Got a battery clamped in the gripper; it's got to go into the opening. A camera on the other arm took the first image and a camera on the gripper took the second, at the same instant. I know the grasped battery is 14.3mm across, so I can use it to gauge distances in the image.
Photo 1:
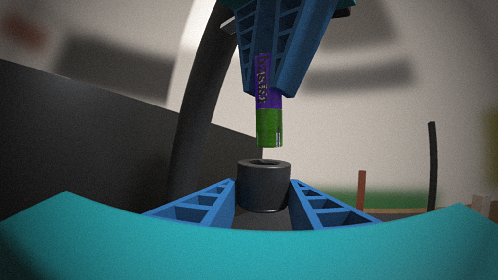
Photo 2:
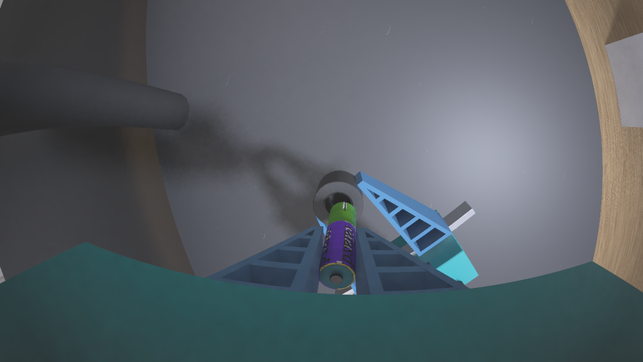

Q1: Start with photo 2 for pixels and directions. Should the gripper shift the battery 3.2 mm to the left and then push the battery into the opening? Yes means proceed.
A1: No. Tilt the battery's rear end 3° toward the viewer, pivoting on its leading end. Then make that move, and guide it straight in.
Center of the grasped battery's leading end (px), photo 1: (269, 146)
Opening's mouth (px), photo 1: (264, 162)
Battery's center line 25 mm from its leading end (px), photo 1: (268, 100)
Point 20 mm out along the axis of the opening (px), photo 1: (265, 126)
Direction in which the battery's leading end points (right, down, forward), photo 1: [0.02, 1.00, 0.07]
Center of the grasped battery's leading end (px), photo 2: (343, 213)
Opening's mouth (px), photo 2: (338, 206)
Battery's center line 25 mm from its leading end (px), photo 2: (340, 239)
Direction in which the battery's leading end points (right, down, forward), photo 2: [0.12, -0.37, 0.92]
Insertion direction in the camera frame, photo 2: [0.10, -0.32, 0.94]
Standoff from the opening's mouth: 9.2 mm
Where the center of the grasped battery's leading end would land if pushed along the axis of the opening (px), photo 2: (343, 206)
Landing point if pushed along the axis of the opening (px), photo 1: (268, 163)

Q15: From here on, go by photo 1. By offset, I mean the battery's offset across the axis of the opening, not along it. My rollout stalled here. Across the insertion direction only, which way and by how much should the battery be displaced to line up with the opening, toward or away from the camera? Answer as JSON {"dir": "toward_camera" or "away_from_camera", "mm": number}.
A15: {"dir": "away_from_camera", "mm": 2.2}

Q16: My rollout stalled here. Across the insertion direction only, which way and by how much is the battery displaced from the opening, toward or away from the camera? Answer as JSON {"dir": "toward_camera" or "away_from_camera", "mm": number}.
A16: {"dir": "toward_camera", "mm": 2.2}

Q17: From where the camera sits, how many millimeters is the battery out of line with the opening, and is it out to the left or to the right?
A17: 2.3 mm, to the right
